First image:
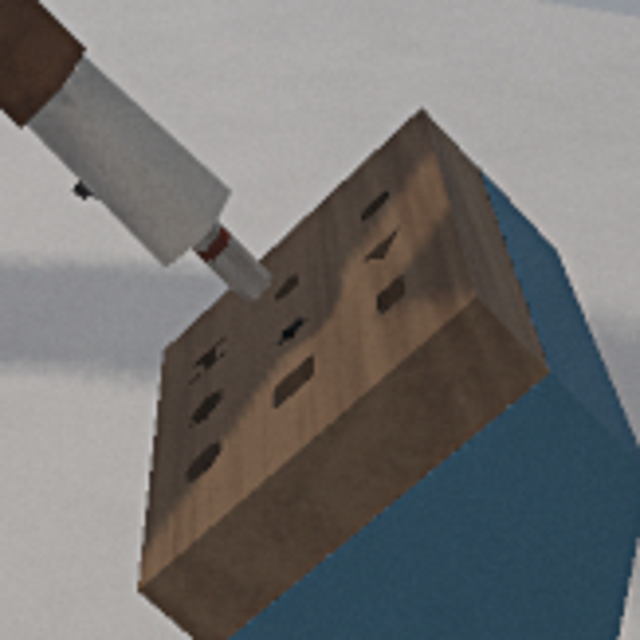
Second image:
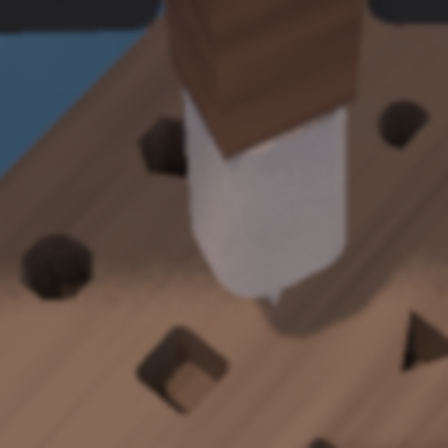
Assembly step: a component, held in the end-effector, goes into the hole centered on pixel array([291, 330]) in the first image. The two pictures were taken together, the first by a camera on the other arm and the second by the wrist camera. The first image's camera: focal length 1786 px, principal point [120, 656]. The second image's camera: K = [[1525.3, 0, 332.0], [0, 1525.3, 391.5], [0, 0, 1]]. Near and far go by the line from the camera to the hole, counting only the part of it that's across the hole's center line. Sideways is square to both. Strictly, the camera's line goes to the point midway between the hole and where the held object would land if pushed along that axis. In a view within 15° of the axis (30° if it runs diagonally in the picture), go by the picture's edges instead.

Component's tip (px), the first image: [260, 290]
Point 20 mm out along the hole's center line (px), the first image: [185, 227]
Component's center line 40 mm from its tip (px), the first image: [29, 65]
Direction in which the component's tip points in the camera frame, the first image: [0.72, 0.61, 0.33]
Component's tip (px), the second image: [270, 279]
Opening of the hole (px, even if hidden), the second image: [296, 243]
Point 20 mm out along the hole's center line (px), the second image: [297, 152]
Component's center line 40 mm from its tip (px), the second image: [263, 55]
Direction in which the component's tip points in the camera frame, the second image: [-0.03, 0.30, 0.95]
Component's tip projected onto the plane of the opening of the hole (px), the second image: [271, 313]
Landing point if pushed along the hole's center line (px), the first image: [308, 336]
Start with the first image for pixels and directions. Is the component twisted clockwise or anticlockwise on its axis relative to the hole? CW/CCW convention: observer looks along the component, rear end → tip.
Clockwise
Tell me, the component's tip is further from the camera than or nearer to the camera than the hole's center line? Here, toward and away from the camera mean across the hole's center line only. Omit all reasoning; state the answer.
Nearer
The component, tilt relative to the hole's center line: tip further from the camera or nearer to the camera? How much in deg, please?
0°
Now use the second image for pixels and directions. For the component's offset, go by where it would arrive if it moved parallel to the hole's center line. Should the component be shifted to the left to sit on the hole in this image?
No
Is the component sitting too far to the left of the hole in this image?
Yes
